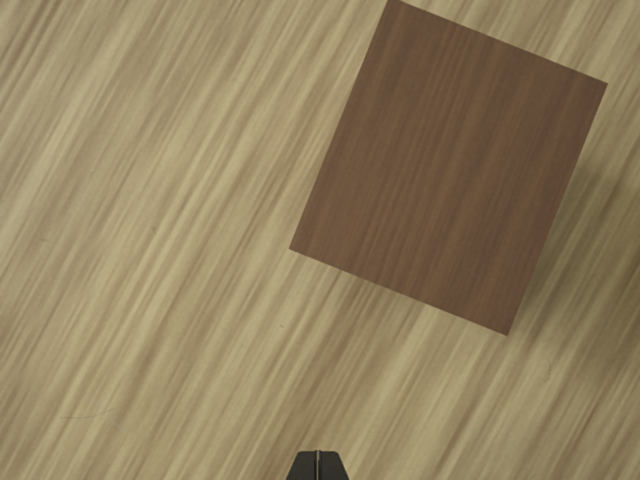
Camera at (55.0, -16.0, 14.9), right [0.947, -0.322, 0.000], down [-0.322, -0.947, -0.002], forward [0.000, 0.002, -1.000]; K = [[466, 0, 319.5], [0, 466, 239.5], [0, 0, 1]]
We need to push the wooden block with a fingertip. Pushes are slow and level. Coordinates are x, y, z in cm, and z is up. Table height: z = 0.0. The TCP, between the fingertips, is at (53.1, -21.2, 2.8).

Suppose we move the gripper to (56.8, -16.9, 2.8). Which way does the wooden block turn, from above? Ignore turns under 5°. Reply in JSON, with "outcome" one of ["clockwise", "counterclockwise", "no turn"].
{"outcome": "no turn"}
